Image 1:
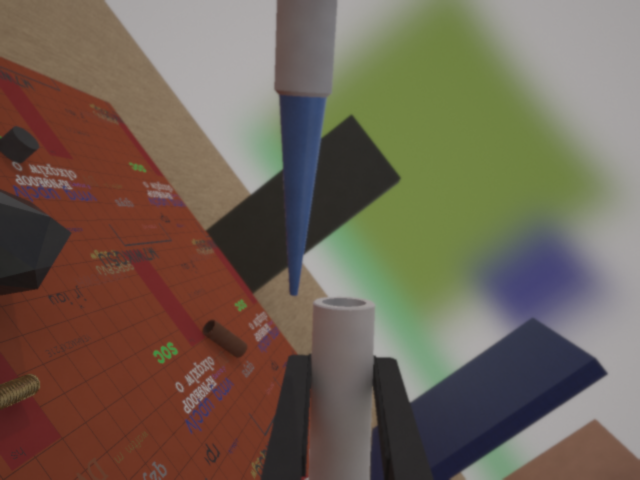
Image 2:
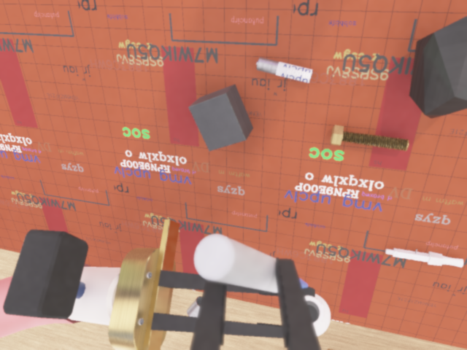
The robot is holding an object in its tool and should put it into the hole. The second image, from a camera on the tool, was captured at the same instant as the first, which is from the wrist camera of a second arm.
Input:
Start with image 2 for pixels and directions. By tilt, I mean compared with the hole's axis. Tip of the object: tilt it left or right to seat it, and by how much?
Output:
Left by 13.9°
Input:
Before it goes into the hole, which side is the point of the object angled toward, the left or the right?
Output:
It's angled toward the right.
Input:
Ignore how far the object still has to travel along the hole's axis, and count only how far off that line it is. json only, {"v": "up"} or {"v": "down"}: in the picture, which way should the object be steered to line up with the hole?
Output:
{"v": "down"}
